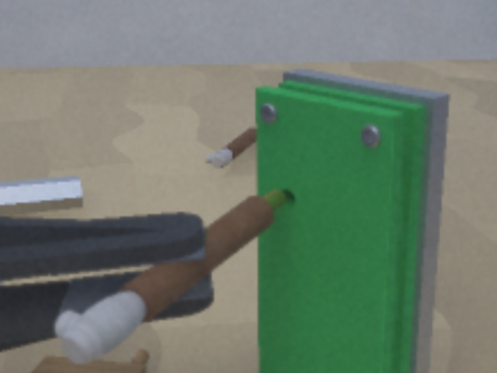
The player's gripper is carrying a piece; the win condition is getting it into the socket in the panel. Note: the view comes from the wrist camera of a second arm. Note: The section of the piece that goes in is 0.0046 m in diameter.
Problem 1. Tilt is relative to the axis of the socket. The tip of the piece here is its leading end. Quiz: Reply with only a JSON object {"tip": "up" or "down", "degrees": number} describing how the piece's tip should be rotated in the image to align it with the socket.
{"tip": "down", "degrees": 11}

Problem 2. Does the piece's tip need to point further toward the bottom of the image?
Yes

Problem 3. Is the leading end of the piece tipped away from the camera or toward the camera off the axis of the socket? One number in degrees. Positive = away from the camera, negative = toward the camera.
3
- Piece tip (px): (279, 197)
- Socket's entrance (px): (287, 198)
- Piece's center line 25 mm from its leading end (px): (218, 242)
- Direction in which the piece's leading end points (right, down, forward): [0.51, -0.42, 0.75]
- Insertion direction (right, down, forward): [0.62, -0.26, 0.74]
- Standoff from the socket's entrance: 3 mm
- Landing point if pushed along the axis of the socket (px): (286, 194)
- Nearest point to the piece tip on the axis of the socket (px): (280, 201)
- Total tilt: 11 degrees
